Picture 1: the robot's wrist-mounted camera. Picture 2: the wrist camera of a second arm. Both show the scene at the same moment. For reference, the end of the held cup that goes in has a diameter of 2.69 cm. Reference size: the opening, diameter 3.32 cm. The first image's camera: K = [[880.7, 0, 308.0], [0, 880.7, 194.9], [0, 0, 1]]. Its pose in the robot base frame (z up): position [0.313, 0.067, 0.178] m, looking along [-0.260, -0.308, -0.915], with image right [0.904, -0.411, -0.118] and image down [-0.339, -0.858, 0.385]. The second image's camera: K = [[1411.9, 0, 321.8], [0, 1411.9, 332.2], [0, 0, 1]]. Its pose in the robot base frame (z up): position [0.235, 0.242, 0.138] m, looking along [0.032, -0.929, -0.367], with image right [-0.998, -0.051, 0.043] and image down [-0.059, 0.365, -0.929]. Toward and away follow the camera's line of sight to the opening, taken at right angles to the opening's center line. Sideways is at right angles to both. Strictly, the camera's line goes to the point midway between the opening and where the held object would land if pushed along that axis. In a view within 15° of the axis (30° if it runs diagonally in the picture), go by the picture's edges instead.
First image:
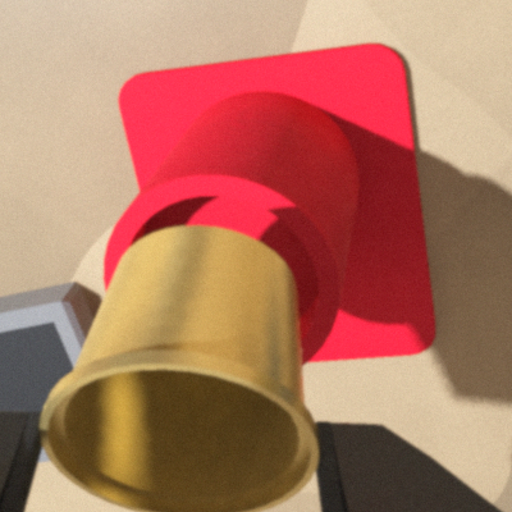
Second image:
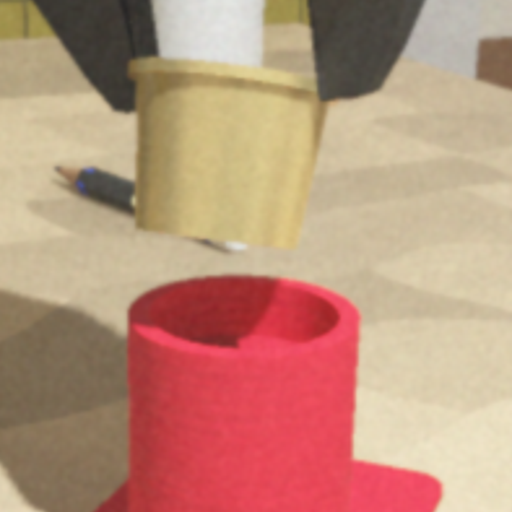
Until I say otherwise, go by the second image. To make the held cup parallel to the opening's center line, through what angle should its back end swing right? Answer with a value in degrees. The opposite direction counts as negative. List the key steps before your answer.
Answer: Leading end at x=215, y=240
20 mm back along its center line: x=230, y=119
If it were straight, that would be at x=217, y=120
The difference has a component of 12.3 px right
At about 6.18 px/mm, that's 12.3 / 6.18 = 2.0 mm
Its back end leans asin(2.0 / 20) = 6° that way, so its leading end points left
So: -6
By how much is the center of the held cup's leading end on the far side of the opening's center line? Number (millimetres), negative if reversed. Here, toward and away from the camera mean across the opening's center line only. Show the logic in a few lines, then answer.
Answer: The second image: leading end at x=215, y=240, opening at x=244, y=313
The first image: leading end at x=206, y=291, opening at x=220, y=287
Let g be the gap along the axis, d the offset away from the second image's camera, and s the offset to the right in the second image
s ≈ -5.1 mm
In the second image it looks 11.9 mm out along the axis: 0.93 g + 0.36 d = 11.9
In the first image it looks -1.6 mm across the axis (right is positive): 0.8 d - 0.6 s = -1.6
Solving: g = 15.1 mm, d = -5.8 mm
So: -5.8
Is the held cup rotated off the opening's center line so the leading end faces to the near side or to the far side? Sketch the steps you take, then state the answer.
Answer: If it were straight, the held cup would be seen about 72° from end-on
It's seen about 90° from end-on
Its back end leans 90 - 72 = 18° to the far side, so its leading end points to the near side
So: Near side
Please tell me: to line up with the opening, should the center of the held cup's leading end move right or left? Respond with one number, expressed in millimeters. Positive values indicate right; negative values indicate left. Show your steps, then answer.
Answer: Leading end at x=215, y=240, opening at x=244, y=313
Gap along the axis ≈ 15.0 mm
Pushed straight in, it lands at x=214, y=324
Its miss has a component of 29.8 px left
Scale that way ≈ 5.86 px/mm
Offset = 29.8 / 5.86 = 5.1 mm
So: 5.1
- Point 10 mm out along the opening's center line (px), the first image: x=206, y=317
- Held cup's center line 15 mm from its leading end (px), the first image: x=192, y=373
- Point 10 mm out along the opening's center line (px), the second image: x=245, y=258
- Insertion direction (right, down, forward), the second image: [-0.04, 0.93, 0.37]
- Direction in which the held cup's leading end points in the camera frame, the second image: [-0.12, 0.99, 0.05]
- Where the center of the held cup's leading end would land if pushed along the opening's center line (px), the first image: x=227, y=246
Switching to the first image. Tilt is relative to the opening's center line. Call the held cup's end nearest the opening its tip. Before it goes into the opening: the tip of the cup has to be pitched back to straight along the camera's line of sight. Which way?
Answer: Away from the lens
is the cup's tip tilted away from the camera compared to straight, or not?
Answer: no
